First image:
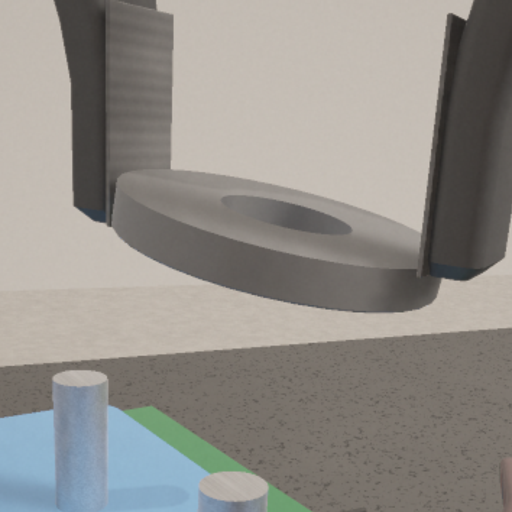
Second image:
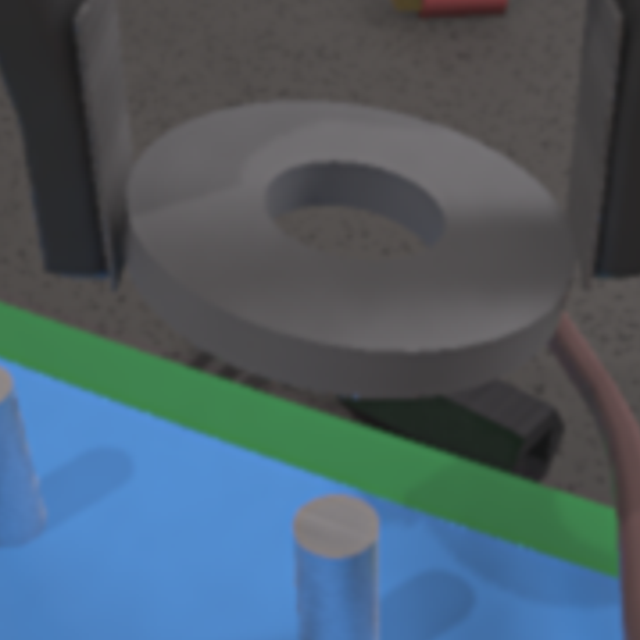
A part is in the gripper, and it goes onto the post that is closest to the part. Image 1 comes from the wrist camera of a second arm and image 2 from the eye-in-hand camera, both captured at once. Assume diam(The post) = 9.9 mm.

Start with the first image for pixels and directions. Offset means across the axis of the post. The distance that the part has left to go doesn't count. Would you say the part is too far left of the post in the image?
No
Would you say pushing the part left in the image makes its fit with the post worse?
No
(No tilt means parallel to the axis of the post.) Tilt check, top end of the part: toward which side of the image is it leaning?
Right
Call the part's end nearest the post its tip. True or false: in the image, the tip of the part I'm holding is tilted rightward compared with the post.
False
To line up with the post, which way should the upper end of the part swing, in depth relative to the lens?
Away from the lens
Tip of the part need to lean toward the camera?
Yes
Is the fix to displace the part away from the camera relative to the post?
No
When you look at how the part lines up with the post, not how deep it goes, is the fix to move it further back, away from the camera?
No
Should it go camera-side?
Yes.
